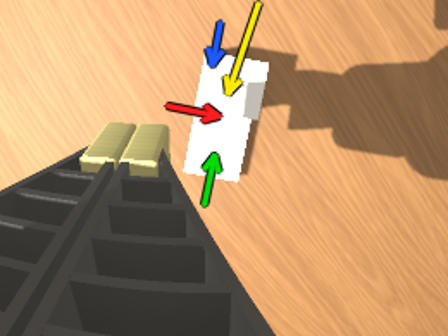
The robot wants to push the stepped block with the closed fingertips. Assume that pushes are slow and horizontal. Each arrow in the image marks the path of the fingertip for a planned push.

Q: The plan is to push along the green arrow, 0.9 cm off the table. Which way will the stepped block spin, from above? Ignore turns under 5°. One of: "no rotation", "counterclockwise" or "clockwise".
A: no rotation
